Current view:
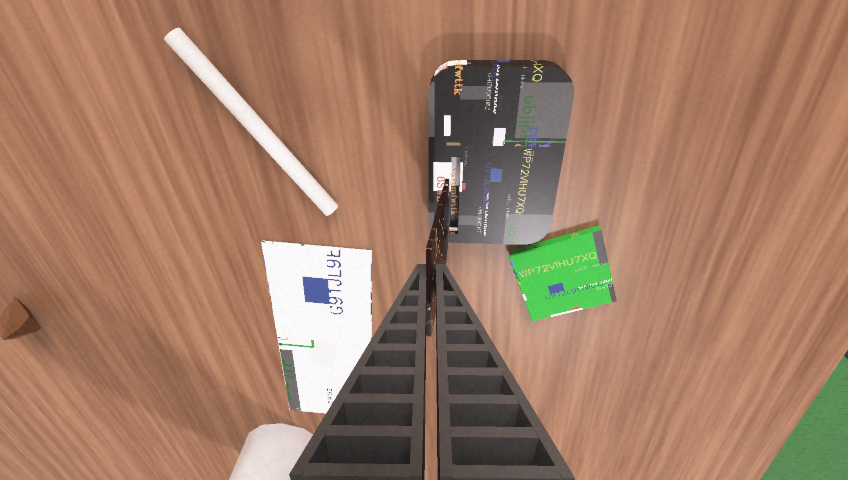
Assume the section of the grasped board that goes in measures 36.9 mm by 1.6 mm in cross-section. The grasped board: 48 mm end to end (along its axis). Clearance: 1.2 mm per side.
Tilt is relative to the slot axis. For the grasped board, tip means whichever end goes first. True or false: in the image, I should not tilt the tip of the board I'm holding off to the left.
False
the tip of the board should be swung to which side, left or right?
left
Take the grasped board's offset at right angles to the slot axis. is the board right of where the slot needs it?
no
